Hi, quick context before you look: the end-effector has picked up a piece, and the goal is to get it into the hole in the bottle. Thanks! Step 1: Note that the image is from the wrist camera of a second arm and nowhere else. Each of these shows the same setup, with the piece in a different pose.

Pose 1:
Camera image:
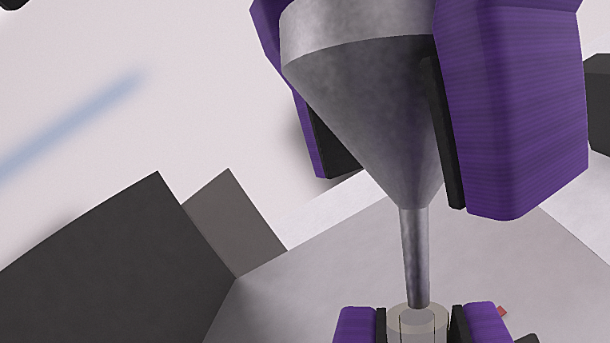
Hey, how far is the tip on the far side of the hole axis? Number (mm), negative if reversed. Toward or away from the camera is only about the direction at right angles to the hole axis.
0
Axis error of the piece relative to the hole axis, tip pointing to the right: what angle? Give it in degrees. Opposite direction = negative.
0
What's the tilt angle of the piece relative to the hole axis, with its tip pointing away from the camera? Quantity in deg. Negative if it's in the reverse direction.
0
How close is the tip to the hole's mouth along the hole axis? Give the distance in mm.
3 mm

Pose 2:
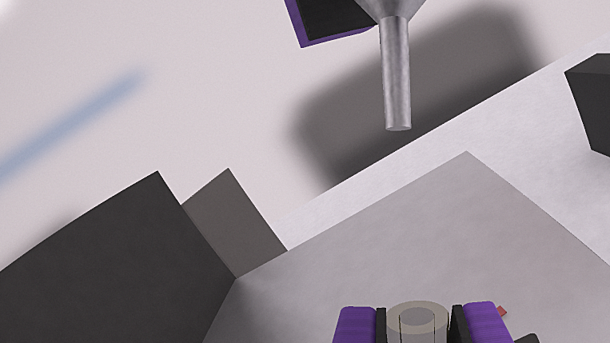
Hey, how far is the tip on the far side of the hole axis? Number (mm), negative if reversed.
-1
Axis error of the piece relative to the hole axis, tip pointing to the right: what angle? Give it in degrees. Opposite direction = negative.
-2
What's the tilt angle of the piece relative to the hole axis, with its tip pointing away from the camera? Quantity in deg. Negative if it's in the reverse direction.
-10
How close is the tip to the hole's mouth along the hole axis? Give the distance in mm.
43 mm

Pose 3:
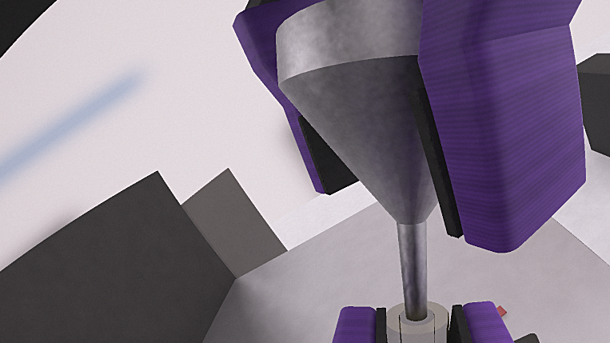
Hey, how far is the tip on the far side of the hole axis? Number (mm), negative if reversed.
0
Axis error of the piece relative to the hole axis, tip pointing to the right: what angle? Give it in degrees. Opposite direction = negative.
0
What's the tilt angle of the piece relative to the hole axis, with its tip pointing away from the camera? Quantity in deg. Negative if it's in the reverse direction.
0
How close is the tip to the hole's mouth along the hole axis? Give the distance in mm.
0 mm

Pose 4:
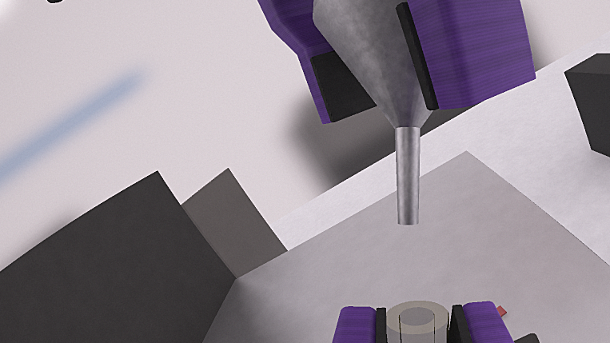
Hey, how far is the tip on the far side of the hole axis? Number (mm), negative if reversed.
12
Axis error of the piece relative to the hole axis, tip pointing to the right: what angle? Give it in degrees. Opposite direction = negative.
-4
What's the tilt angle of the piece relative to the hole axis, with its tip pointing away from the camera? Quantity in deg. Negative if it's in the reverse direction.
-9
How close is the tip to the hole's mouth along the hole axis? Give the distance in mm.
19 mm

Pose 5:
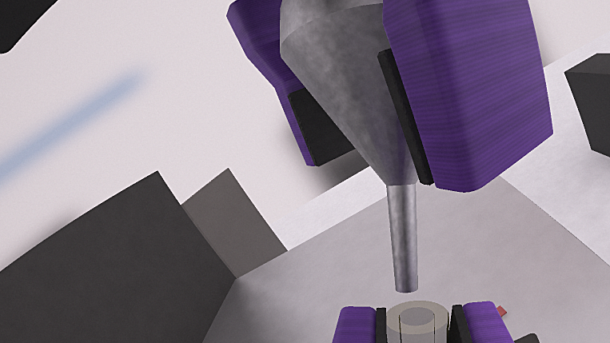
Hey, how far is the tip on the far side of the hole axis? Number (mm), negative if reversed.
0
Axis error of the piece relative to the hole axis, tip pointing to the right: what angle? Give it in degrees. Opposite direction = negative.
0
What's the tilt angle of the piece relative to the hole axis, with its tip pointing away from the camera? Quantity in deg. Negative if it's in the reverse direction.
-7
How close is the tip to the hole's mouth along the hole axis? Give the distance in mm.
8 mm

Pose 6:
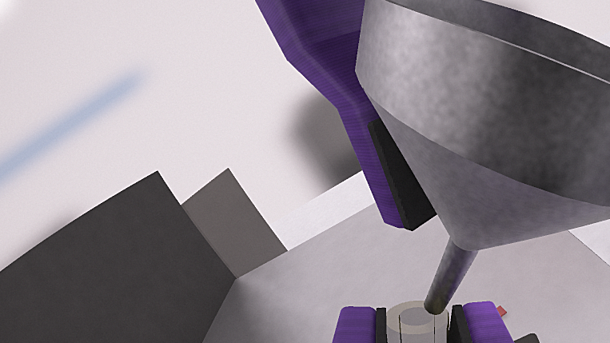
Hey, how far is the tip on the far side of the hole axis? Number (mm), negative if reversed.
2
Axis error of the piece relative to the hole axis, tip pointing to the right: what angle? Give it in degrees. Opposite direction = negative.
-16
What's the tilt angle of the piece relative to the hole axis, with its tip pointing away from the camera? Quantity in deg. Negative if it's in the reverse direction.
27
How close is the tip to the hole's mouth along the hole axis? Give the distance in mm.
2 mm

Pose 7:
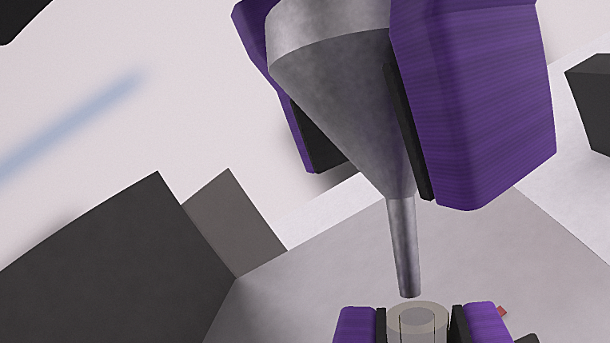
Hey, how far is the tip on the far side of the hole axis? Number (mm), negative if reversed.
3
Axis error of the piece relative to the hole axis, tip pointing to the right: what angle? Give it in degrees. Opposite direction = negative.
2
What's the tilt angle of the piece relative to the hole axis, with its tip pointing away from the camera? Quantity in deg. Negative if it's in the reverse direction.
-1
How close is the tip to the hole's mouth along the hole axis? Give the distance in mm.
5 mm
